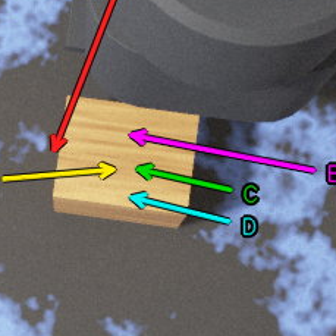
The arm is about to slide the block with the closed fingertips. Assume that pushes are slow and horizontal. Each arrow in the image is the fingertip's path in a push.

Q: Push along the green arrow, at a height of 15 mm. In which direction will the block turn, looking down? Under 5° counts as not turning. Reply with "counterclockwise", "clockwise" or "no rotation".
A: no rotation
